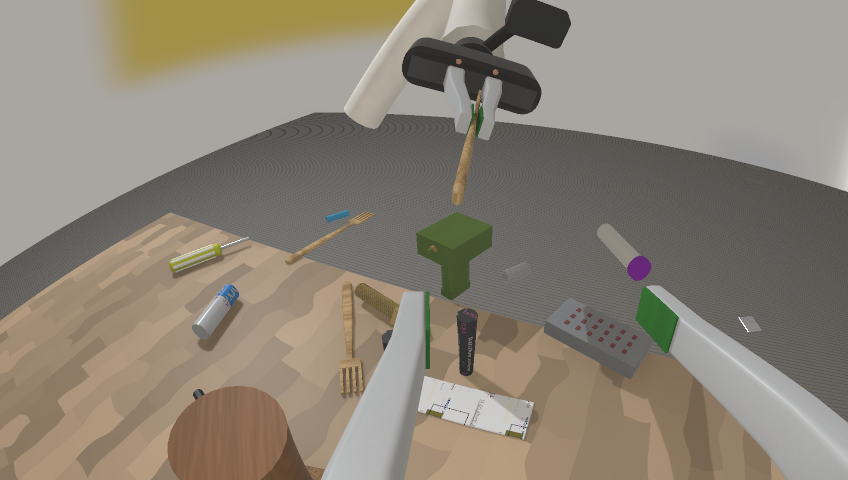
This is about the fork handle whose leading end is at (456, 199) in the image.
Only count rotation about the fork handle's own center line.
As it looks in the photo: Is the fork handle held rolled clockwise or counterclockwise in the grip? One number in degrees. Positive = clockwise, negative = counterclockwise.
-11

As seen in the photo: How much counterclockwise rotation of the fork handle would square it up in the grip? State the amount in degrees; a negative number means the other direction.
-11

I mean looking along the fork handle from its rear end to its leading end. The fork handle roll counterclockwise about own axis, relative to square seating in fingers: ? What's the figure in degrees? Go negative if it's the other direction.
-11

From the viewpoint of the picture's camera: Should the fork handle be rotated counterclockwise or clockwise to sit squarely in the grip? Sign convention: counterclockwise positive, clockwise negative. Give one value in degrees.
-11
